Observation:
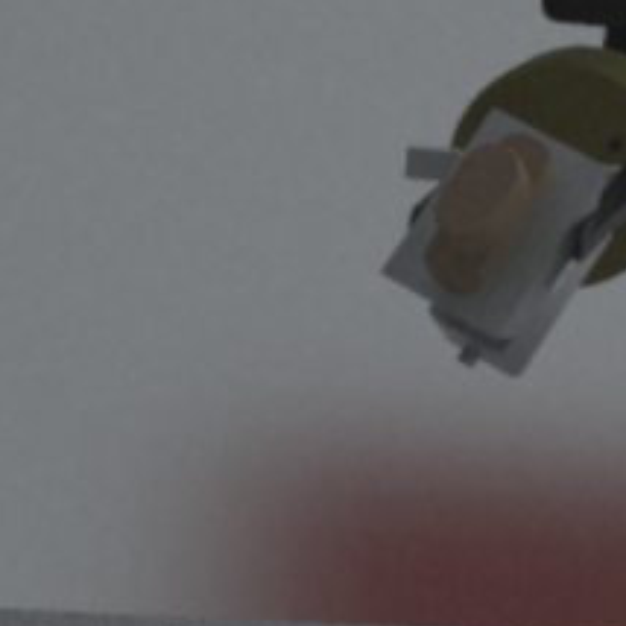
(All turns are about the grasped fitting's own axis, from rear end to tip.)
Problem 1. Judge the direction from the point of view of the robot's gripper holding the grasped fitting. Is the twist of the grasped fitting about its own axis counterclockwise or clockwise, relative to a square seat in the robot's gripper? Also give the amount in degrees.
counterclockwise, 24°
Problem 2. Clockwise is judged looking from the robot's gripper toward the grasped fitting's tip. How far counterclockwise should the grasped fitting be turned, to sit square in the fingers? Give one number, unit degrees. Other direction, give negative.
-24
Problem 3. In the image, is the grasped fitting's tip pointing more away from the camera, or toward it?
toward
